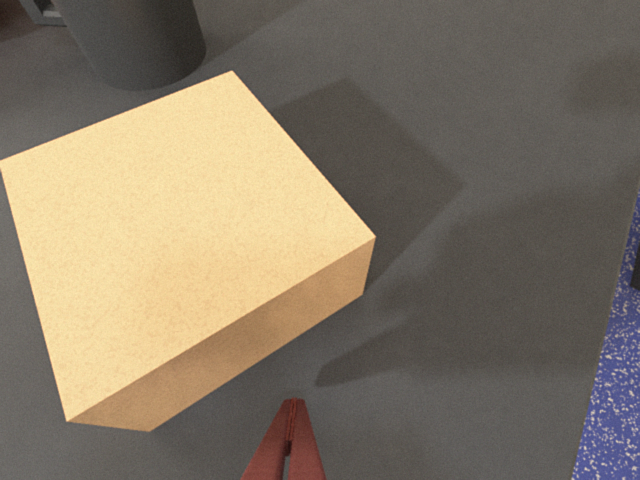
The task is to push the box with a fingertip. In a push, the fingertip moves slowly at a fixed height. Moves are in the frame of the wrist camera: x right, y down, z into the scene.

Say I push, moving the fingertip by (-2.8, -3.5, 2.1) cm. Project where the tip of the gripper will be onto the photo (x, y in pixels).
(225, 290)

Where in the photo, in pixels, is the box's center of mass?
(194, 233)

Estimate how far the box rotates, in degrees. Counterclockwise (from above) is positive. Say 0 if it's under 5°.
0
